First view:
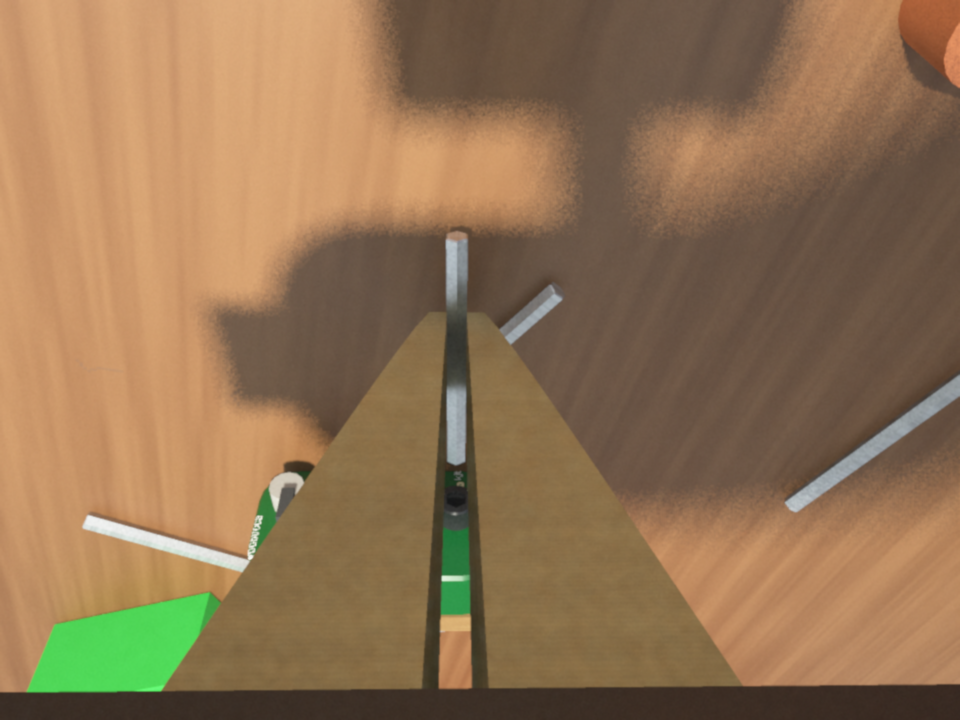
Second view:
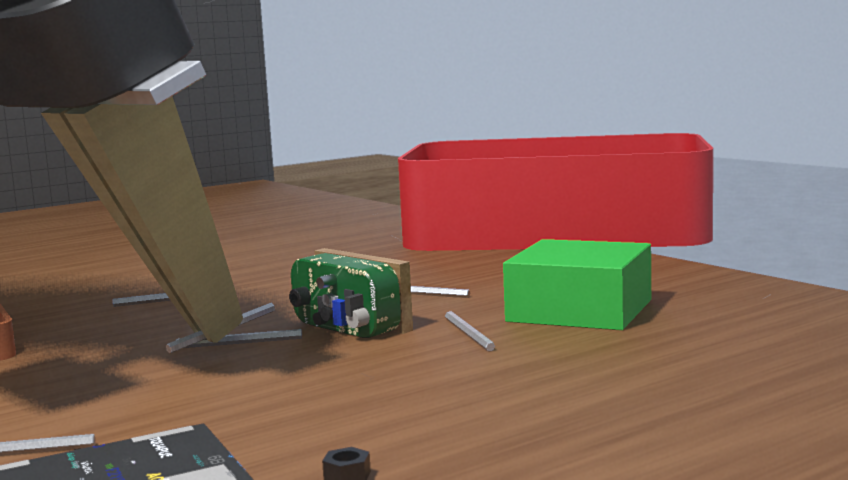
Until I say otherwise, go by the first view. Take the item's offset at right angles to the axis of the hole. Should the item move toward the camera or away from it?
toward

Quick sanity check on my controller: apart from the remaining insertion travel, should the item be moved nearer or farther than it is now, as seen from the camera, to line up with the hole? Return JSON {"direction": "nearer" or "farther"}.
{"direction": "nearer"}

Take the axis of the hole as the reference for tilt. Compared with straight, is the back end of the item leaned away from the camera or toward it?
Away from the camera

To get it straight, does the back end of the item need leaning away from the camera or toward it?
Toward the camera

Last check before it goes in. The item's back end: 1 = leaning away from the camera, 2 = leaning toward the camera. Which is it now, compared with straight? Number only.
1
